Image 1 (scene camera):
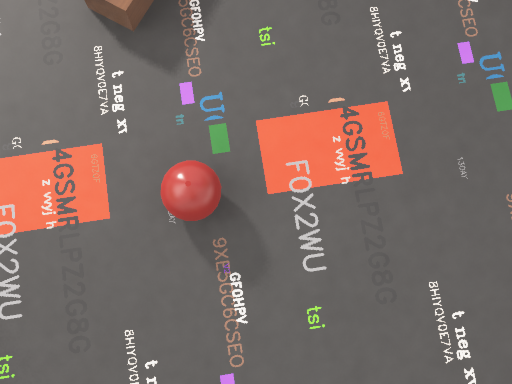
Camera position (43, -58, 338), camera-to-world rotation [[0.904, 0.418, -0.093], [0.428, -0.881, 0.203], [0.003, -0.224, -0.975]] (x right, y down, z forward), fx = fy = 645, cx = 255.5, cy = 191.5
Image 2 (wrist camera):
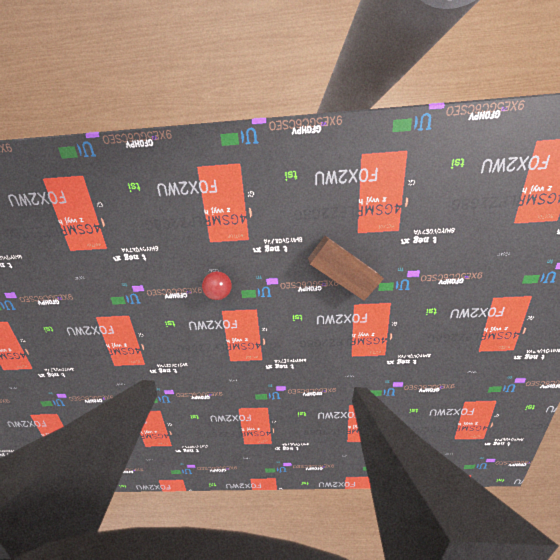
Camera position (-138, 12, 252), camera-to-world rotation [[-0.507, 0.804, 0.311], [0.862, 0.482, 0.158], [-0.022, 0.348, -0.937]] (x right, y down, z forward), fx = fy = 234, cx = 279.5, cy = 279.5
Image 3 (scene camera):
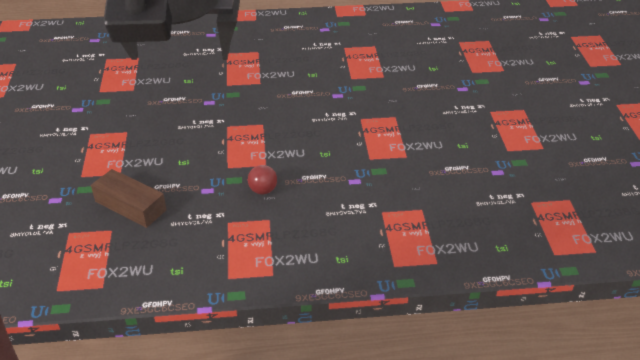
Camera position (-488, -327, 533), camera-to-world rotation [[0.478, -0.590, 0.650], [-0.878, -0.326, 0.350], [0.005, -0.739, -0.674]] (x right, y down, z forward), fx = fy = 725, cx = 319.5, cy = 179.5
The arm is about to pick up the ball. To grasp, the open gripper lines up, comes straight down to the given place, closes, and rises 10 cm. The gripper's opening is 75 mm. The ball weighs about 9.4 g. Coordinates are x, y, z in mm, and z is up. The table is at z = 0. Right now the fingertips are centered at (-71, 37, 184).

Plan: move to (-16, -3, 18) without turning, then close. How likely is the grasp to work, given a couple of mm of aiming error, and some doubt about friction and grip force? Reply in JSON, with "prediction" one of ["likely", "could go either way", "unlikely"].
{"prediction": "likely"}

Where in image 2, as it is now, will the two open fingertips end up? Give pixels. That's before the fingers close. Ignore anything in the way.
(182, 288) and (251, 289)

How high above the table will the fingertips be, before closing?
18 mm

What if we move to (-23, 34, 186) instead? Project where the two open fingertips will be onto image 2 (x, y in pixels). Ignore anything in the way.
(107, 461) and (280, 468)

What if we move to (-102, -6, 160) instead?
(110, 247) and (295, 252)

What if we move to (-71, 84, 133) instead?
(270, 354) and (393, 358)

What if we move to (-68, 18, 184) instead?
(103, 371) and (304, 377)

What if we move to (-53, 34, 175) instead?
(143, 397) and (315, 402)

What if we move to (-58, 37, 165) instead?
(166, 374) and (325, 380)

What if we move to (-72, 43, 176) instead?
(178, 377) and (359, 383)

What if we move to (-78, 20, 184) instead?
(117, 356) and (325, 363)
